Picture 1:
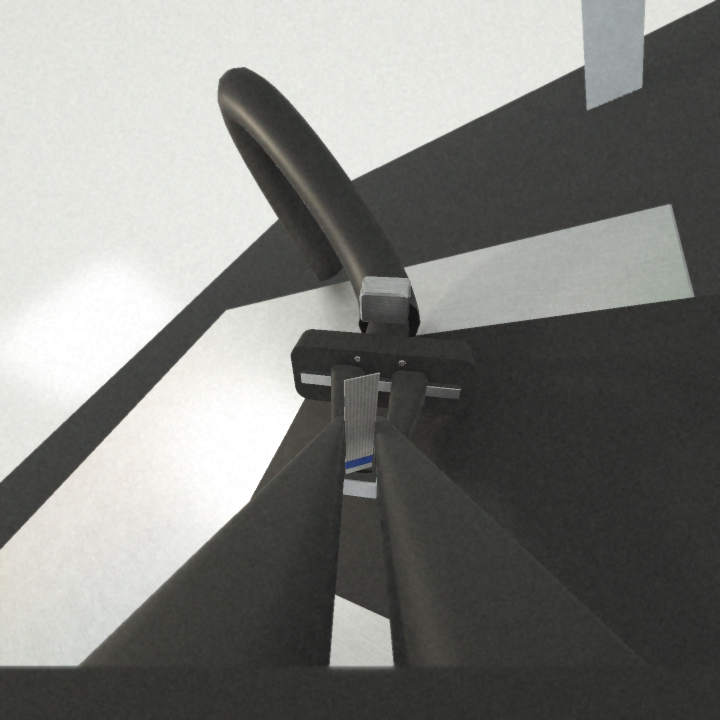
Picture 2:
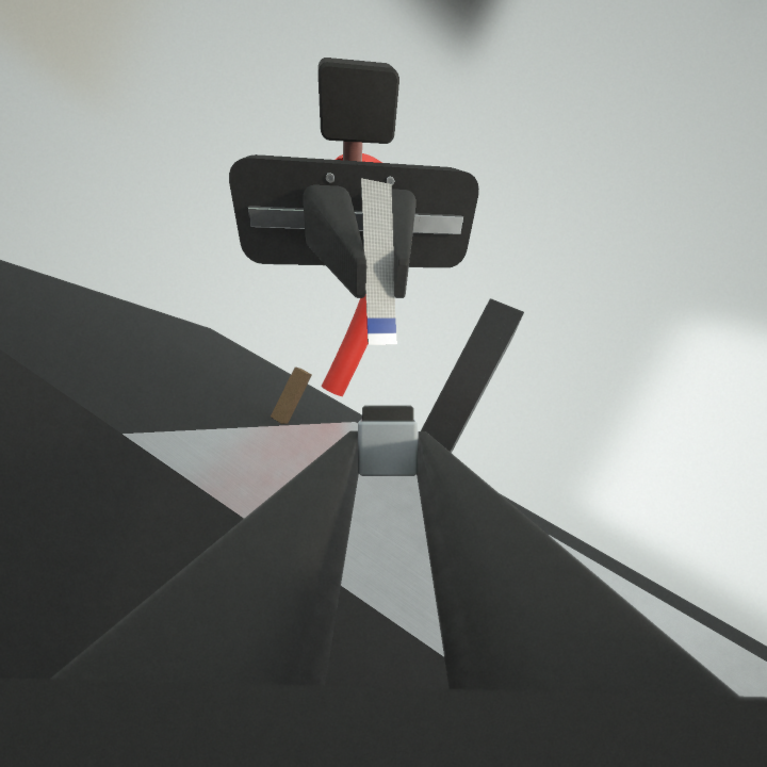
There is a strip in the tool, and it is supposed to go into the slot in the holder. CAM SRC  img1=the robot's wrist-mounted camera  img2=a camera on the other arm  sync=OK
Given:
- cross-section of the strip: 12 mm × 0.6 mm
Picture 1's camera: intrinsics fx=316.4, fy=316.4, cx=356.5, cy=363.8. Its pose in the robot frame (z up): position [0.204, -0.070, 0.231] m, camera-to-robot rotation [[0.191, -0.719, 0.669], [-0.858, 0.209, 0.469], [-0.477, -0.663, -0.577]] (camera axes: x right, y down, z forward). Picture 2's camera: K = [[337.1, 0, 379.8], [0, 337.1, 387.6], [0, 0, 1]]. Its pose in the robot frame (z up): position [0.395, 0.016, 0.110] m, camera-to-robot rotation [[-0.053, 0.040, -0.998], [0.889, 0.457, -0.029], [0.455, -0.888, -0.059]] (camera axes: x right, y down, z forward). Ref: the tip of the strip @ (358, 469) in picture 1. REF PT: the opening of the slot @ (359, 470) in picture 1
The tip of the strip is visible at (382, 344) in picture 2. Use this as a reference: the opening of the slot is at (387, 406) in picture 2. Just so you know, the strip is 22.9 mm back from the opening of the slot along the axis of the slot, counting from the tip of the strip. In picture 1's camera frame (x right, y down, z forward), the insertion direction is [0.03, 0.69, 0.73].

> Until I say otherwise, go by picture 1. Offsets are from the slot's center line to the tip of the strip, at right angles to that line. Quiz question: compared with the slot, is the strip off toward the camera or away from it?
Toward it
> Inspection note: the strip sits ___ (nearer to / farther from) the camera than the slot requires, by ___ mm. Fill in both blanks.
Nearer to, 10.3 mm
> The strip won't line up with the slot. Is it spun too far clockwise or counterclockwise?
It's spun 26° too far counterclockwise.
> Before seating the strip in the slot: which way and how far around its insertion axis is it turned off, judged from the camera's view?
counterclockwise 26°
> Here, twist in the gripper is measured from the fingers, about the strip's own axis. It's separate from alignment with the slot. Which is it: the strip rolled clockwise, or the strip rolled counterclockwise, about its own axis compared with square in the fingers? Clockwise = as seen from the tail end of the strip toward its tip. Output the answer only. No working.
Counterclockwise
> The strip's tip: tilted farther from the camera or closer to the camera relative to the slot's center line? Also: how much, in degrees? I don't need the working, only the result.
4° closer
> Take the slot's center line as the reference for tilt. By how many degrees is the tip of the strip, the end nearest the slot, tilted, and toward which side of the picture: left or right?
3° to the left
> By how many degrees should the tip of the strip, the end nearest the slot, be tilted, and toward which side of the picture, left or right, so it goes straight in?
3° to the right
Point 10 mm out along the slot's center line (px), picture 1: (358, 461)
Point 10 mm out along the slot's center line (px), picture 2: (387, 378)
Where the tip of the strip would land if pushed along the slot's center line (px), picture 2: (382, 403)
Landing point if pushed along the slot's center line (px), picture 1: (360, 490)
